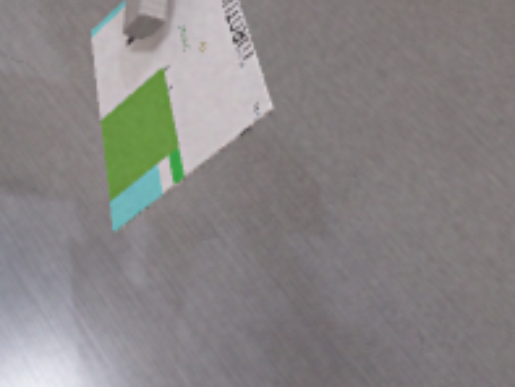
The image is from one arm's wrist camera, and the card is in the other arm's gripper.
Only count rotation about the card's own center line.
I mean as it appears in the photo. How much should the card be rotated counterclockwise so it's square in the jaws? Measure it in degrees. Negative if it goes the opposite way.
+24
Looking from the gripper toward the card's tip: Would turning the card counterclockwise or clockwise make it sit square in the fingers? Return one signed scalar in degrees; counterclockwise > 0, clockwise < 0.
-24
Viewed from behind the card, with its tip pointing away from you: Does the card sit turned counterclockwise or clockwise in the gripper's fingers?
counterclockwise
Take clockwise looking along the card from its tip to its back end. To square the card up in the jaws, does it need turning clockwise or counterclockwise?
counterclockwise
